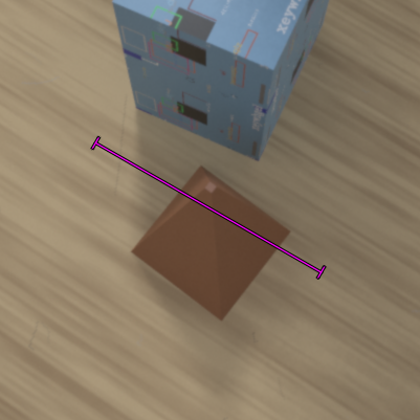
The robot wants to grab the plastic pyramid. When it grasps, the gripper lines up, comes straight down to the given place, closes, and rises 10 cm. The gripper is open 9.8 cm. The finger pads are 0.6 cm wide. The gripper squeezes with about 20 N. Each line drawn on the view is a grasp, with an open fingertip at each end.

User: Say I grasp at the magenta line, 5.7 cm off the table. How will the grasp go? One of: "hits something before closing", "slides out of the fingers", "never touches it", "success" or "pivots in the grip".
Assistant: success
